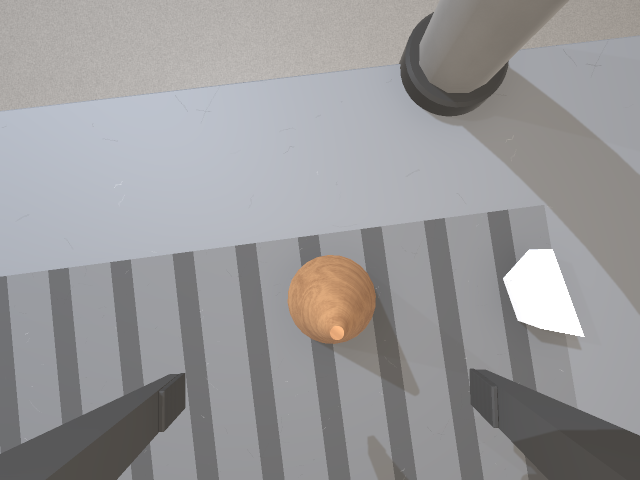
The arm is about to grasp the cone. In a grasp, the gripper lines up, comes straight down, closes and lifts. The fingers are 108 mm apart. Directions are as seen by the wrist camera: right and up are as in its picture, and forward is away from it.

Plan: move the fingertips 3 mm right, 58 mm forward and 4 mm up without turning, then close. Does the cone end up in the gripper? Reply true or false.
true

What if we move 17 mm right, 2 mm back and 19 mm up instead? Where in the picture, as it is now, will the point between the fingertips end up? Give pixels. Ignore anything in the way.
[372, 340]

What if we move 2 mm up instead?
[326, 383]

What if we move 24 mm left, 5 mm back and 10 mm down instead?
[260, 422]

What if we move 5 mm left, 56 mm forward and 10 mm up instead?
[315, 323]
